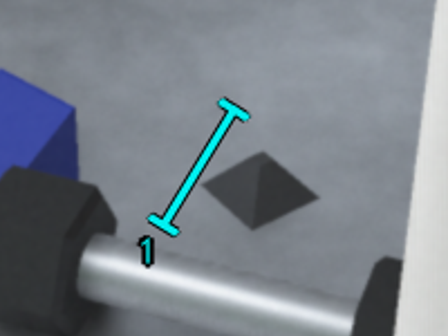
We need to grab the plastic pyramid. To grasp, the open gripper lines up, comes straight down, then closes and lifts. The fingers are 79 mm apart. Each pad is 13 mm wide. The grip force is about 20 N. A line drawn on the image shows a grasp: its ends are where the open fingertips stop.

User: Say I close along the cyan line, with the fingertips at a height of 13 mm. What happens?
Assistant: The fingers miss it, and close on air.
